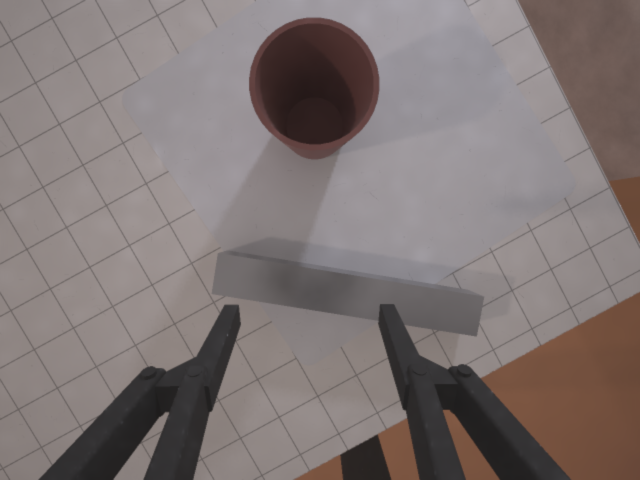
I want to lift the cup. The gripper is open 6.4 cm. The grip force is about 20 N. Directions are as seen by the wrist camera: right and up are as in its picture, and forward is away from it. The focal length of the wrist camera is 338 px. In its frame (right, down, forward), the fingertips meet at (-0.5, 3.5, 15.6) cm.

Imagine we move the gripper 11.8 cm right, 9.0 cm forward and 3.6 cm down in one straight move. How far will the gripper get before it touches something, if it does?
All the way

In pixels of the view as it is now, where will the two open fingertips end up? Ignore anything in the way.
(431, 336) and (519, 336)

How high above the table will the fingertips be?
5.2 cm
